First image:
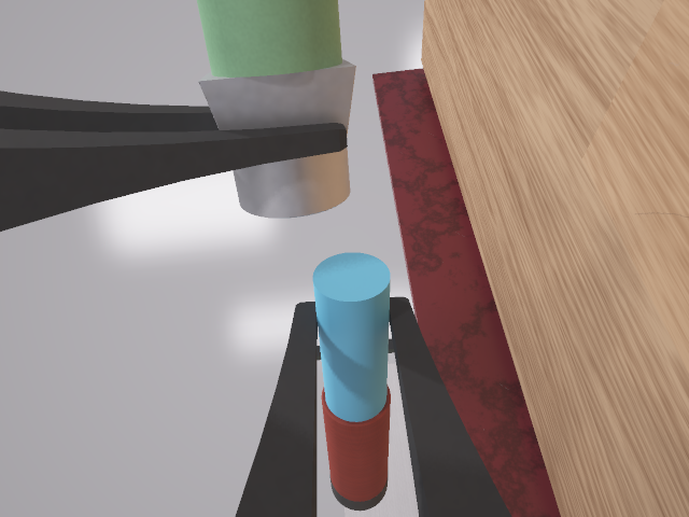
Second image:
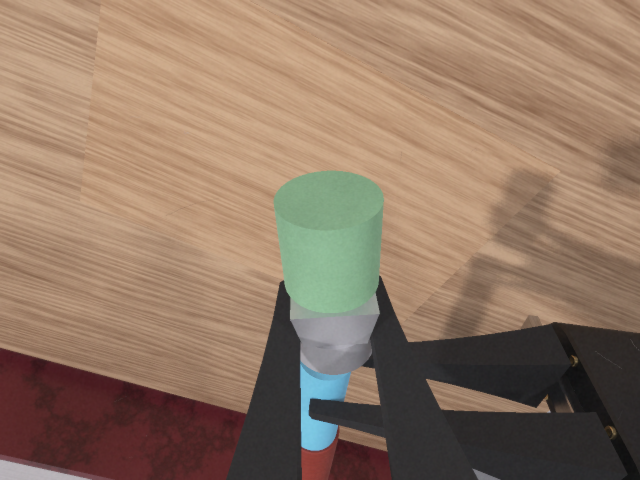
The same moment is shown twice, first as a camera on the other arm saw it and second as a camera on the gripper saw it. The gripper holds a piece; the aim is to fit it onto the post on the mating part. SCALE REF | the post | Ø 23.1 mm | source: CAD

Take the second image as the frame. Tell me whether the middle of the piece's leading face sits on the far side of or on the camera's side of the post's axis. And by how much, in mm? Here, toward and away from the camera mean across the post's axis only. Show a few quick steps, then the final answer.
The second image: leading end at (333, 340), post at (326, 356)
The first image: leading end at (295, 196), post at (351, 275)
Let g be the gap along the axis, d the offset away from the second image's camera, and s the offset to the right in the second image
s ≈ 1.7 mm
In the second image it looks 6.0 mm out along the axis: 0.61 g + 0.79 d - 0.01 s = 6.0
In the first image it looks 20.9 mm out along the axis: 0.77 g - 0.04 d - 0.63 s = 20.9
Solving: g = 27.8 mm, d = -13.9 mm
So: camera's side, 13.9 mm
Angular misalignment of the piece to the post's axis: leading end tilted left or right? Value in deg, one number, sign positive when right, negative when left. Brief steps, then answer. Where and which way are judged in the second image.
Leading end at (333, 340)
50 mm back along its center line: (329, 226)
If it were straight, that would be at (355, 225)
The difference has a component of 24.8 px left
At about 3.58 px/mm, that's 24.8 / 3.58 = 6.9 mm
Its tail end leans asin(6.9 / 50) = 8° that way, so its leading end points right
So: +8
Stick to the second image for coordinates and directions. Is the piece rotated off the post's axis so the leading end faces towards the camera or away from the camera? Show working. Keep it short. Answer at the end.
If it were straight, the piece would be seen about 40° from end-on
It's seen about 38° from end-on
Its tail end leans 40 - 38 = 2° towards the camera, so its leading end points away from the camera
So: away
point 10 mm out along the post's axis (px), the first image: (350, 247)
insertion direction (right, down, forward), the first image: [0.04, 0.80, 0.60]
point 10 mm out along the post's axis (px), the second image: (328, 341)
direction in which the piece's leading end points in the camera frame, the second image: [0.05, 0.78, 0.62]
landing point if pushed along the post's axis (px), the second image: (325, 385)
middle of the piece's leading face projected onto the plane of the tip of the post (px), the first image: (305, 278)
